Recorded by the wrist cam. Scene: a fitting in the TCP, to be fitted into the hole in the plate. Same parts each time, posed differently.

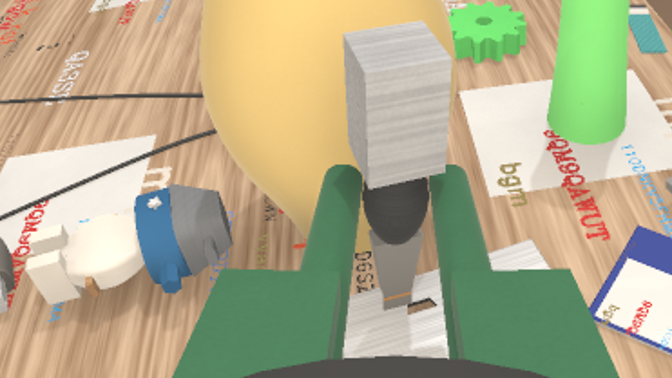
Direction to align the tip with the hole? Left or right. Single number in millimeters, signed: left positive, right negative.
-7.2
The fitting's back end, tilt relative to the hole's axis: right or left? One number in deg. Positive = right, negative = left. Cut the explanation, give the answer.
6
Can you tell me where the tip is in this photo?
(395, 303)
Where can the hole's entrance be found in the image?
(420, 305)
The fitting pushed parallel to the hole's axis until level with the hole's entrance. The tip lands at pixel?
(396, 307)
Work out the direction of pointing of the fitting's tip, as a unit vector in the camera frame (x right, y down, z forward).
[0.00, 0.78, 0.63]

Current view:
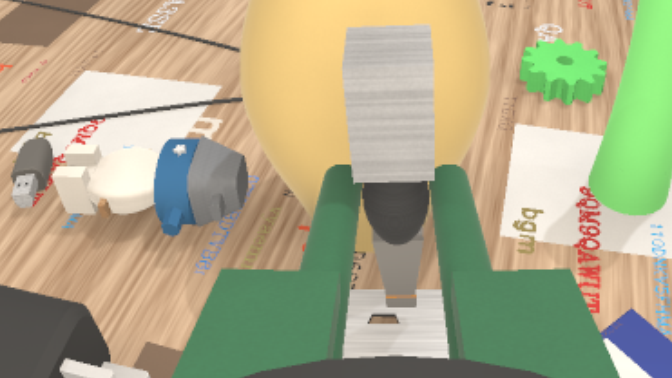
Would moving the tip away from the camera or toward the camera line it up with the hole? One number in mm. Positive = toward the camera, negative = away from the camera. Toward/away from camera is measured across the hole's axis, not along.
1.0
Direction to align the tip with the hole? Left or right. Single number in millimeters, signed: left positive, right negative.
5.3
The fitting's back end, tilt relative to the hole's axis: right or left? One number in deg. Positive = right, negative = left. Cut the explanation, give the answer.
-2
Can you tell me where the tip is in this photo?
(401, 303)
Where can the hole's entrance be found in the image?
(383, 318)
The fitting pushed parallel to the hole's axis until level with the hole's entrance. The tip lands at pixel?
(401, 316)
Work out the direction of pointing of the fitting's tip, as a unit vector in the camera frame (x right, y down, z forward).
[0.04, 0.78, 0.63]

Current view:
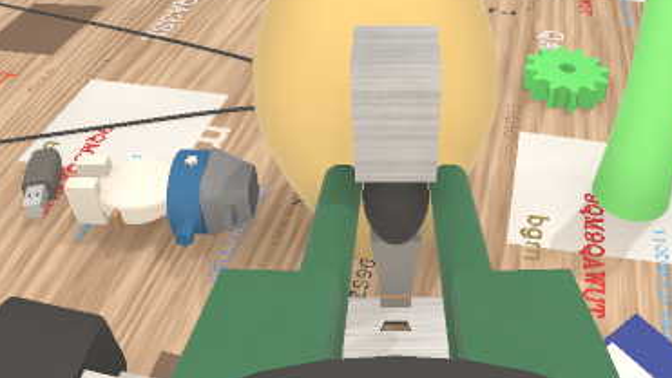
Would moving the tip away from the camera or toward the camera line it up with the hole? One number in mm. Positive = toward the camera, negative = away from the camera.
0.0
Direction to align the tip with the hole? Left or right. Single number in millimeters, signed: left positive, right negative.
0.0
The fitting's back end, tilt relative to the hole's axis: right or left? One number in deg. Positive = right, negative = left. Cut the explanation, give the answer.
0
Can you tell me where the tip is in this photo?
(395, 303)
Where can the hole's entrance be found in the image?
(395, 326)
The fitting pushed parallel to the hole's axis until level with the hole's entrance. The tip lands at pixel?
(395, 326)
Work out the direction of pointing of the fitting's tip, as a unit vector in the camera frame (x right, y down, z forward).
[0.00, 0.78, 0.63]

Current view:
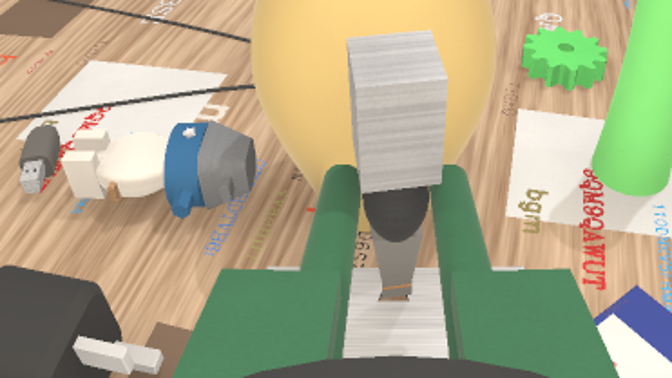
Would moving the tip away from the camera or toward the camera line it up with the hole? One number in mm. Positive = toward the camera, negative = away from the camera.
-1.2
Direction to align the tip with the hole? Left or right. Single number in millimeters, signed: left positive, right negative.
0.8
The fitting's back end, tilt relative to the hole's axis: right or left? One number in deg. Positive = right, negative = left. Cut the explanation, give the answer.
0
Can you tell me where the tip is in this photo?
(396, 291)
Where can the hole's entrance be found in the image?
(393, 295)
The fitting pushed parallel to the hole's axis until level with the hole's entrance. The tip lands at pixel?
(396, 299)
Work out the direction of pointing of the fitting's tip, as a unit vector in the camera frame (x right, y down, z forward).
[0.00, 0.71, 0.70]

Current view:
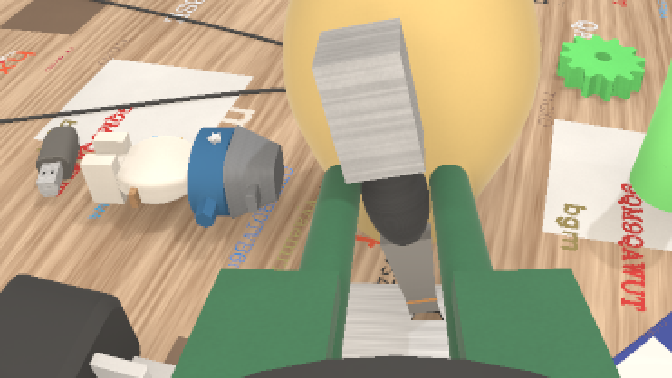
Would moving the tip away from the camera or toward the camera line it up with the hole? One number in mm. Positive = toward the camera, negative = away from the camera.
1.3
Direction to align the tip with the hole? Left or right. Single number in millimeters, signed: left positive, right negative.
-1.0
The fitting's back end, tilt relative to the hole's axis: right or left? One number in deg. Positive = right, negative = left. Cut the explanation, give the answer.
-11
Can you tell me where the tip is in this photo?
(424, 308)
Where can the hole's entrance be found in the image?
(427, 314)
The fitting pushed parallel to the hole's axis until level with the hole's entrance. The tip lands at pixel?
(424, 311)
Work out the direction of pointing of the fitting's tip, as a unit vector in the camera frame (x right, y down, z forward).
[0.19, 0.80, 0.56]

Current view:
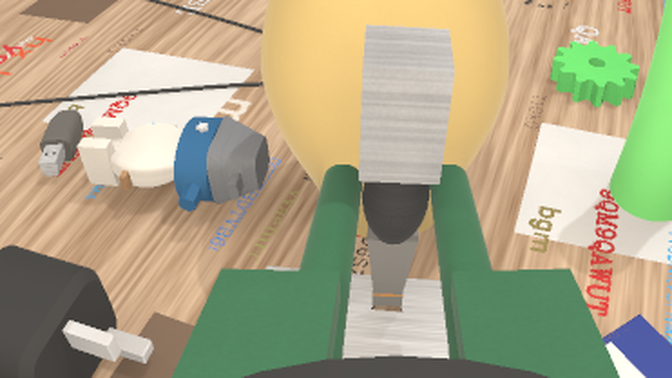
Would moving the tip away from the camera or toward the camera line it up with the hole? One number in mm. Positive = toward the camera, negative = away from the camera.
-1.7
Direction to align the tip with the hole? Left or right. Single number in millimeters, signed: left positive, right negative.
-0.2
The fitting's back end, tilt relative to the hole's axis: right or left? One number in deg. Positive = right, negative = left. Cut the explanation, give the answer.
3
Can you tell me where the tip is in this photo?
(386, 301)
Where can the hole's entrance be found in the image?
(387, 305)
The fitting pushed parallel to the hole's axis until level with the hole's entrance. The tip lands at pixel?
(386, 310)
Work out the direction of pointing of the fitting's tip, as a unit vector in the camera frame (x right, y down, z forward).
[-0.06, 0.77, 0.64]

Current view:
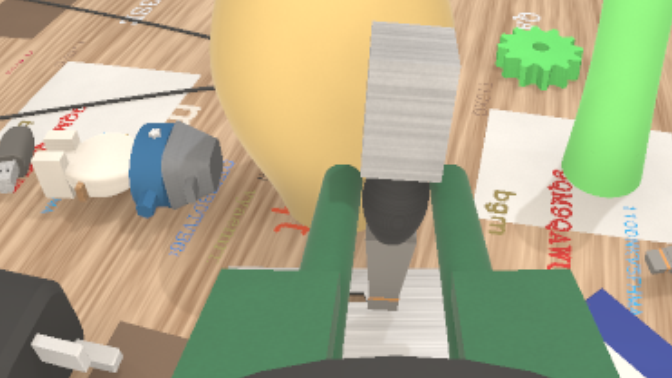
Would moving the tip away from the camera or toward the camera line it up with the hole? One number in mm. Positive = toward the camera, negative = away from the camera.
-6.6
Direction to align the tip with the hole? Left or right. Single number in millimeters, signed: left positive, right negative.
8.9
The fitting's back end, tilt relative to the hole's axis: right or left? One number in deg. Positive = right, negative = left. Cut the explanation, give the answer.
5
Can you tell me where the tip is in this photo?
(382, 306)
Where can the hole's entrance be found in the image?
(351, 297)
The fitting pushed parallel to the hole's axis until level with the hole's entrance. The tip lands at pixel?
(382, 312)
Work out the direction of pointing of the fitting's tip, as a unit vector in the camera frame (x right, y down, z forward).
[-0.09, 0.79, 0.60]

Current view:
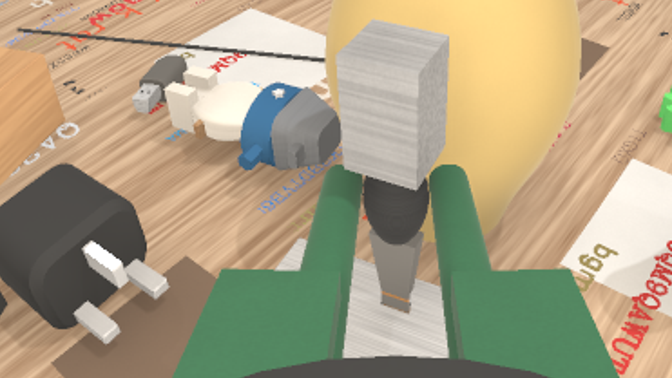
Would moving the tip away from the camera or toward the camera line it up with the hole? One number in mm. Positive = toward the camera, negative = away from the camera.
0.0
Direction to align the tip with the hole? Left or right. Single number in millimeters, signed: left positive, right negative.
0.0
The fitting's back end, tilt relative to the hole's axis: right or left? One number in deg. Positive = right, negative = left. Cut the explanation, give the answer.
0
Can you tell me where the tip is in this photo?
(397, 303)
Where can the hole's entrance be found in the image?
(397, 304)
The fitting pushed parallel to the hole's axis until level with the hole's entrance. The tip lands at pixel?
(397, 304)
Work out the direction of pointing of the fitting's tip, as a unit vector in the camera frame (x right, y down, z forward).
[0.01, 0.78, 0.62]
